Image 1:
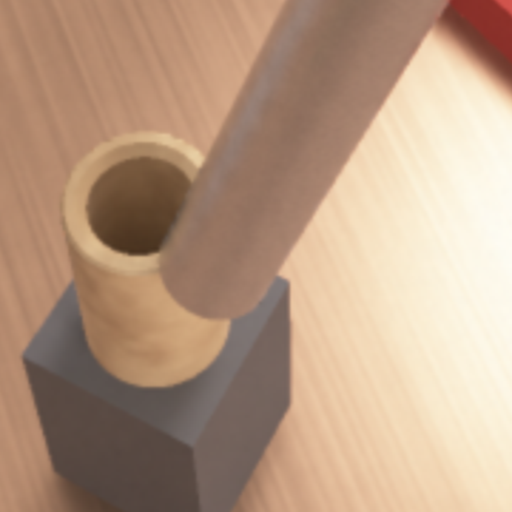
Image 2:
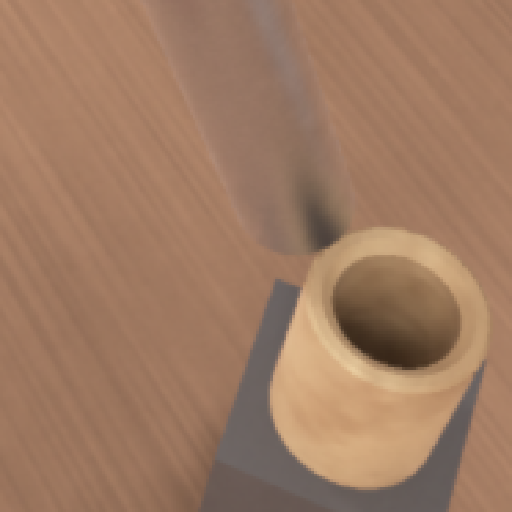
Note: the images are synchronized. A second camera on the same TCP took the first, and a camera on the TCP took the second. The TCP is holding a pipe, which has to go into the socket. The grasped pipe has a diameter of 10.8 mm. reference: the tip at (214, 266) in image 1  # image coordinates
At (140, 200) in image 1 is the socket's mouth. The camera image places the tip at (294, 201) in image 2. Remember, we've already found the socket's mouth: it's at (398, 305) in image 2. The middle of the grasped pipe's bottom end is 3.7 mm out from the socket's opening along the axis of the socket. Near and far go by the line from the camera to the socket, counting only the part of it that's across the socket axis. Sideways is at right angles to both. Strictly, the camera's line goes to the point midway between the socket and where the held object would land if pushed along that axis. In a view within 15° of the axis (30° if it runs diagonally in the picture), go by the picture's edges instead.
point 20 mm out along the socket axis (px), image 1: (125, 90)
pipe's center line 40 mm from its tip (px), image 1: (342, 39)
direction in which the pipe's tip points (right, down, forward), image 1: [-0.28, 0.61, 0.74]
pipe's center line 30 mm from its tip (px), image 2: (234, 44)
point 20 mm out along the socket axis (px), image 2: (442, 206)
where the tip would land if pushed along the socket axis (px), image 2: (289, 218)
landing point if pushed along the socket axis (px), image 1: (215, 285)
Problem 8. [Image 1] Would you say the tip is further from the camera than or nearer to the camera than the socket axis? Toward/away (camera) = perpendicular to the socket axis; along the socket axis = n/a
nearer
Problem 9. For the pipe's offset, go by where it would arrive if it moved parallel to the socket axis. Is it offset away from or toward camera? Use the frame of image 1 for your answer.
Toward
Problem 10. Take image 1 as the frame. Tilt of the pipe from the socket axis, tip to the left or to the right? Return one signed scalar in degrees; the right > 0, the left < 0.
-16
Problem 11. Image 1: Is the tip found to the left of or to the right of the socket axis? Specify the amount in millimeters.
right, 6.3 mm
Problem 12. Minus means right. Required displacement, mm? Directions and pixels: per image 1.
6.3 mm
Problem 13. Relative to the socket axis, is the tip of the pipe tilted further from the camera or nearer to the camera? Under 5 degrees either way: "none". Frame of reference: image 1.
none
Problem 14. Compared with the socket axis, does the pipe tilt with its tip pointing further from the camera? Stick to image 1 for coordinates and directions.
yes
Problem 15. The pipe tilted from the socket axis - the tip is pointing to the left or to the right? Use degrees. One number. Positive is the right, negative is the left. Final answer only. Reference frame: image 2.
14
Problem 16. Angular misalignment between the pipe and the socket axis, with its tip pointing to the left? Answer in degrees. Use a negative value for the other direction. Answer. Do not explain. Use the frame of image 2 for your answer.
-14
